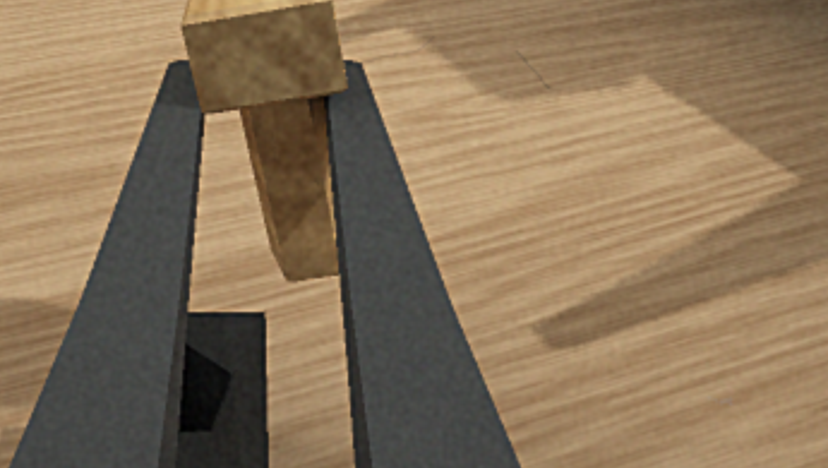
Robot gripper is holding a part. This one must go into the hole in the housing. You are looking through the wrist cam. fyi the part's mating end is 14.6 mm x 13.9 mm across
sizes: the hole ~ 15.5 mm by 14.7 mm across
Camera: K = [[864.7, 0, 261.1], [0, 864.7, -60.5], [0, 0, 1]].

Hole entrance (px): x=181, y=387
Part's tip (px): x=314, y=257
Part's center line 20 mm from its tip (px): x=292, y=154
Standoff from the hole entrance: 6.1 mm
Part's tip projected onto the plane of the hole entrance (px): x=313, y=282
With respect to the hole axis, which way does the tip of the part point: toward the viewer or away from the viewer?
Toward
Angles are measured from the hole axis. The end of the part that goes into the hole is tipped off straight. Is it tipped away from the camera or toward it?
toward
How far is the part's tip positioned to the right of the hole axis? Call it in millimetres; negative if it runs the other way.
21.4
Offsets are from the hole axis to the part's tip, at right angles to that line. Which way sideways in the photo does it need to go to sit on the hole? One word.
left
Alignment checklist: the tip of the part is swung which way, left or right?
right
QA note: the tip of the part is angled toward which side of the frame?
Right
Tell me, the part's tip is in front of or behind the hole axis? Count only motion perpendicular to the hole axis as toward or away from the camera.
Behind
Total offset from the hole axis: 28.6 mm
